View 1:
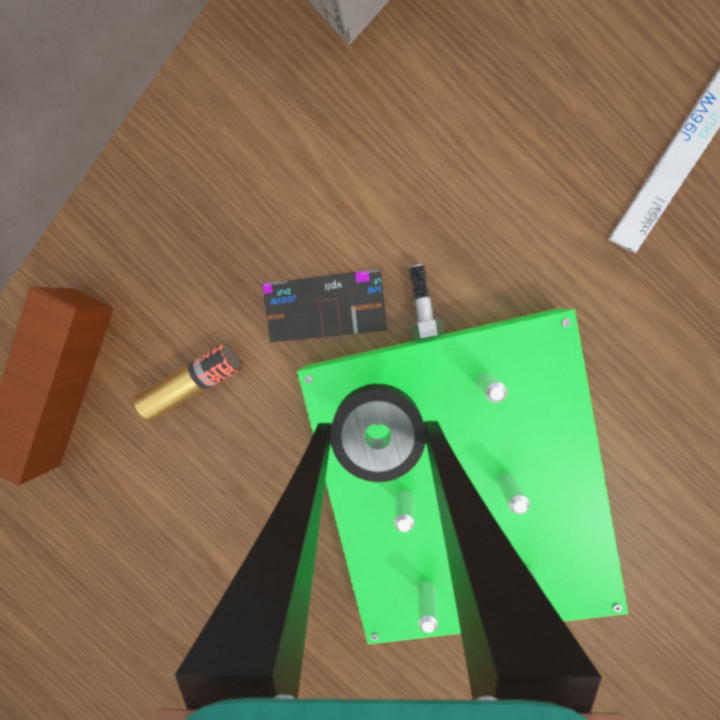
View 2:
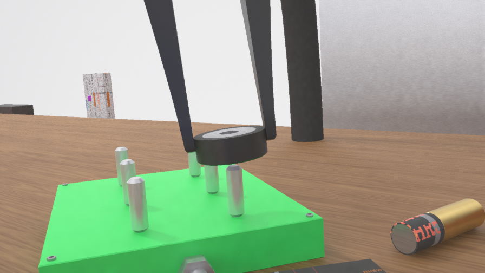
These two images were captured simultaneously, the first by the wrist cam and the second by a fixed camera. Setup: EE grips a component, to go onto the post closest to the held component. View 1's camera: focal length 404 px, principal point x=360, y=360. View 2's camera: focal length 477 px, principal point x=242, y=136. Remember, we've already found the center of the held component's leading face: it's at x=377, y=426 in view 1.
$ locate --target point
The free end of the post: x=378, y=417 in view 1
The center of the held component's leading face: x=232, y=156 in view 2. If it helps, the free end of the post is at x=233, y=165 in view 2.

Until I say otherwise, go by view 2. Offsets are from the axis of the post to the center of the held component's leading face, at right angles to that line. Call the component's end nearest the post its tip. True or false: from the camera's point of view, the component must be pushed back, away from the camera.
False
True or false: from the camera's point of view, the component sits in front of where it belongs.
False
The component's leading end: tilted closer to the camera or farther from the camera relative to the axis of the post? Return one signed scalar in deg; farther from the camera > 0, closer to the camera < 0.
0
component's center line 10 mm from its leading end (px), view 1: x=377, y=433
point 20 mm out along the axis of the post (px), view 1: x=374, y=430
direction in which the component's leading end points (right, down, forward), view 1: [0.04, -0.14, 0.99]
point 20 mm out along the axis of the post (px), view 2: x=231, y=130
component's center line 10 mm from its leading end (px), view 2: x=230, y=139
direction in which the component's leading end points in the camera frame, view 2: [0.14, 0.98, 0.16]
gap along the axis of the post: 4.4 mm
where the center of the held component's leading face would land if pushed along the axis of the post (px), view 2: x=233, y=164
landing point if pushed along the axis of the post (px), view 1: x=378, y=423
